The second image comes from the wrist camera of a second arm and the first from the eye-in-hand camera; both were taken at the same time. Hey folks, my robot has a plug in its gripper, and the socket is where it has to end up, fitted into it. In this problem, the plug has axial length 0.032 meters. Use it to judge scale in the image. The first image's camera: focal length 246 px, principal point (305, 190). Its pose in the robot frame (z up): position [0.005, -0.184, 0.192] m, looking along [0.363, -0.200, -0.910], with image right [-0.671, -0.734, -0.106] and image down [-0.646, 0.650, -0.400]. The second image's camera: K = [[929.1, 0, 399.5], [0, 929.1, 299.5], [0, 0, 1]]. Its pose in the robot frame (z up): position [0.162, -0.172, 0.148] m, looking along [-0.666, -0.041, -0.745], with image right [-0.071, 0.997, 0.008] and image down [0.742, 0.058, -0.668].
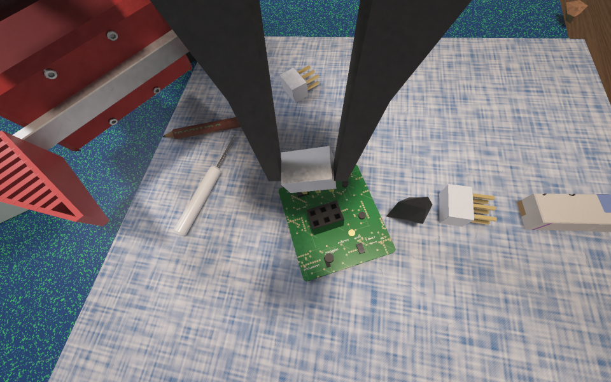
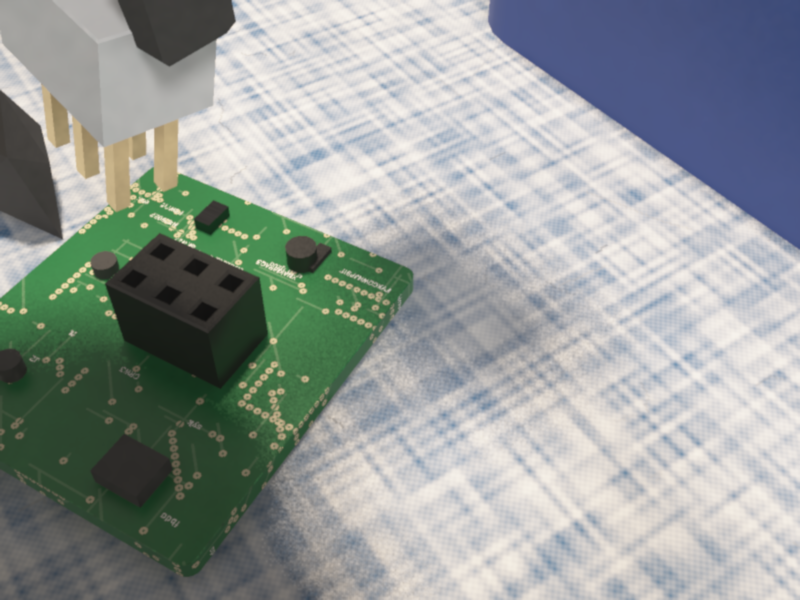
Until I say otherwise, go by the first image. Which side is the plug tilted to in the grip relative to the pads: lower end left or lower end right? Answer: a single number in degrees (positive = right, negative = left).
14
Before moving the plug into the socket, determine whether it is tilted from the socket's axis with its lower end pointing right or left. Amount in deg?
right, 9°
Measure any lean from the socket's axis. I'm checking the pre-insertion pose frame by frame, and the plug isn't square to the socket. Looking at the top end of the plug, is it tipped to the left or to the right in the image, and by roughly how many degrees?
To the left, about 9°
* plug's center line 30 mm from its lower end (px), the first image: (306, 166)
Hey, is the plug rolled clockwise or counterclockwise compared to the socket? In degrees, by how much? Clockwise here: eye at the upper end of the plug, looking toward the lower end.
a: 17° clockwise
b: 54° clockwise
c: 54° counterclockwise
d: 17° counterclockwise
a
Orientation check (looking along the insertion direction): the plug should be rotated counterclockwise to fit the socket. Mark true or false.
True
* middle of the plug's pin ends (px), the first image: (318, 184)
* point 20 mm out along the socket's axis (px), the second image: (162, 196)
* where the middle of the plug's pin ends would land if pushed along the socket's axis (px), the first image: (320, 204)
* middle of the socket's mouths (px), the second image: (182, 278)
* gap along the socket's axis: 33.5 mm
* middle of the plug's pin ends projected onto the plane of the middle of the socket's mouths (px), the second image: (154, 309)
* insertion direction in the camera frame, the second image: [-0.01, 0.67, 0.74]
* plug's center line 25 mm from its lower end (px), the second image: (104, 18)
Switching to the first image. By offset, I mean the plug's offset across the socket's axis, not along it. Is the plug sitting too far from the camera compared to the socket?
Yes
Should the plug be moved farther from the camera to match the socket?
No
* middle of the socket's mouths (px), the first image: (324, 214)
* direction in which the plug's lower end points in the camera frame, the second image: [-0.19, 0.64, 0.74]
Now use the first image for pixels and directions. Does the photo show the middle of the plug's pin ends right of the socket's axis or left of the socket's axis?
left
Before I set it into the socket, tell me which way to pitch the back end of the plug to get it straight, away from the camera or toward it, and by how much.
Away from the camera by 6°
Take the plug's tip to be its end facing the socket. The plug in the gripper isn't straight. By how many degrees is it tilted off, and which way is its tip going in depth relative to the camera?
6°, tip away from the camera
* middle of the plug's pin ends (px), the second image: (112, 162)
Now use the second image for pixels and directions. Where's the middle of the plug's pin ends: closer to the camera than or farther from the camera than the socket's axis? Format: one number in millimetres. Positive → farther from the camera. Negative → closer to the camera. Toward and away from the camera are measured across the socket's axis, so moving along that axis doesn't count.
-5.7
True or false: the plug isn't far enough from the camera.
True
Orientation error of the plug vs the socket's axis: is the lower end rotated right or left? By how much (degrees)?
left, 10°
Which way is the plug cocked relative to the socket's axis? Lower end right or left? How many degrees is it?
left, 10°
